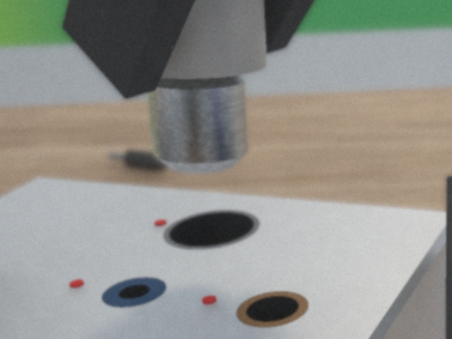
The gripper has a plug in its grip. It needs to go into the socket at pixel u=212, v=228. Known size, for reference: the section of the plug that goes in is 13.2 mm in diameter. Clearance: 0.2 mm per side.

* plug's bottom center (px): (202, 164)
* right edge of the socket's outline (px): (254, 222)
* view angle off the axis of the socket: 67°
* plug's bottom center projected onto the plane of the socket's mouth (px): (218, 259)
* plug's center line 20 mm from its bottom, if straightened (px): (179, 24)
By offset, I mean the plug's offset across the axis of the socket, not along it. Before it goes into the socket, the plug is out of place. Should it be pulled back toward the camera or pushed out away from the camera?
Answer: Pushed out
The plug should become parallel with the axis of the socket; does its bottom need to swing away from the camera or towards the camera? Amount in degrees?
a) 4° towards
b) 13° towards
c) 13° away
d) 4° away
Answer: d
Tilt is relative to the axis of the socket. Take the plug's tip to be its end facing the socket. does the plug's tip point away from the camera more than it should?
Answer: no
